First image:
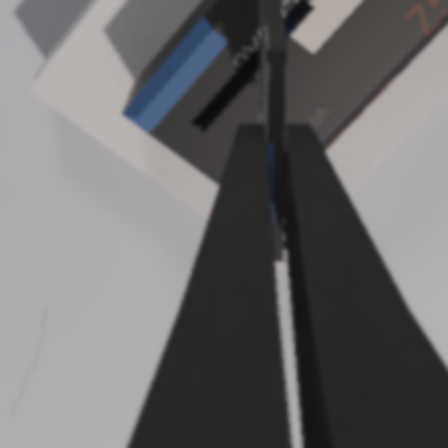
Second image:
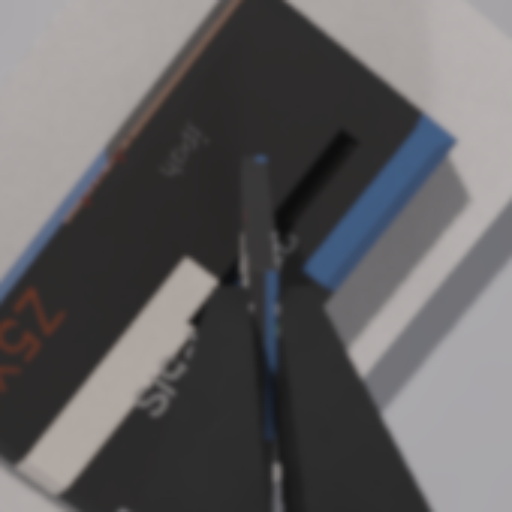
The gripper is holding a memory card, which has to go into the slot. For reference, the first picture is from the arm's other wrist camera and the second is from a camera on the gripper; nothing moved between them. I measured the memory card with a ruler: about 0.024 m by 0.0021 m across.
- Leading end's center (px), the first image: [268, 71]
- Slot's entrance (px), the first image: [251, 67]
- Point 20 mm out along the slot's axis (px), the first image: [240, 129]
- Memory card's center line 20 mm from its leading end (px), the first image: [272, 121]
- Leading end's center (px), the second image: [252, 281]
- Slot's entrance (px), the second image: [272, 233]
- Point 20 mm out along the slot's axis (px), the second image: [298, 279]
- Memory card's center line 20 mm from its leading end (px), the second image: [258, 361]
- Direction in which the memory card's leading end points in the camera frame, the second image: [0.00, -0.35, 0.94]
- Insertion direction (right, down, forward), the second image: [-0.08, -0.25, 0.97]
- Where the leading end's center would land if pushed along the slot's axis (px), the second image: [244, 262]
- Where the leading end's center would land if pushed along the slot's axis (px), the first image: [271, 48]
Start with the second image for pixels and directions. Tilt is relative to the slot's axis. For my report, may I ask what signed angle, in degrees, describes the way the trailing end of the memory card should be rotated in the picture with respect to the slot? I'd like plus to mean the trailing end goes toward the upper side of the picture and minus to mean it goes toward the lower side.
+6°
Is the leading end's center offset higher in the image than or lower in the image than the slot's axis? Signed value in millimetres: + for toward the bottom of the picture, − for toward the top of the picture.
3
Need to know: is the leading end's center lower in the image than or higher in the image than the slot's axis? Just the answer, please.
Lower
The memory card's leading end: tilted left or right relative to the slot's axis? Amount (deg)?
4 degrees right
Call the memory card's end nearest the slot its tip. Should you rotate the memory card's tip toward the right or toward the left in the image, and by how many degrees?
Toward the left, 4°
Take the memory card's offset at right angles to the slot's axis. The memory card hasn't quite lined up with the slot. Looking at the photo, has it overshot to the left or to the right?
It has overshot to the left.
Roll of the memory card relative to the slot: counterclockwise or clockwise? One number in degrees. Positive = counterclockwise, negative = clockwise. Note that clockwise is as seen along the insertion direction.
39
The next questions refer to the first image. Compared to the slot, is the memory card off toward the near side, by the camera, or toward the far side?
Toward the near side, 3 mm.
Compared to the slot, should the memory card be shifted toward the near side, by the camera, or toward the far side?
Toward the far side, 3 mm.
